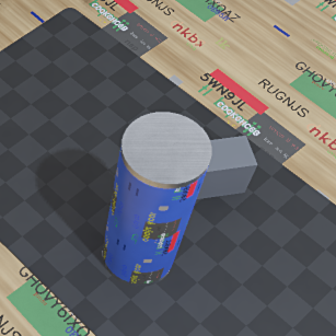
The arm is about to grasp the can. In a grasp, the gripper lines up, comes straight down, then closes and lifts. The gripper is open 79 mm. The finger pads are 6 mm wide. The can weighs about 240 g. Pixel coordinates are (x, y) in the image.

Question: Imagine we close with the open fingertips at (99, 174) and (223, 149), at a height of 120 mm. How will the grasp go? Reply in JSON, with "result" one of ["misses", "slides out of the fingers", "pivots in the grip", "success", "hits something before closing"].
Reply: {"result": "success"}
